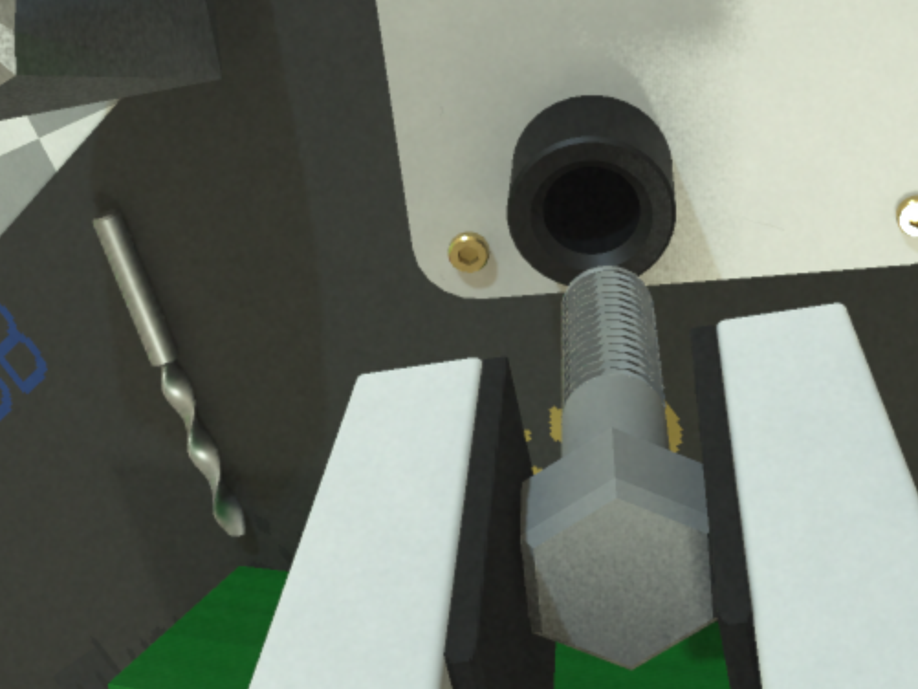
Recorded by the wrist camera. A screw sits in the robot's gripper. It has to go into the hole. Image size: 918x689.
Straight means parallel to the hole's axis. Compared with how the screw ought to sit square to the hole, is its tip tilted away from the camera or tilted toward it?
Away from the camera
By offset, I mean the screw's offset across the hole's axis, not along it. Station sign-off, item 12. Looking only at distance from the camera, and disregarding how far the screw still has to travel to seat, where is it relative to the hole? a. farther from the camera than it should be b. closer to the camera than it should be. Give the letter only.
a
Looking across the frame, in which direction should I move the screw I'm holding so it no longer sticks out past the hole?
To the left.
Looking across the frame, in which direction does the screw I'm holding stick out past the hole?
To the right.
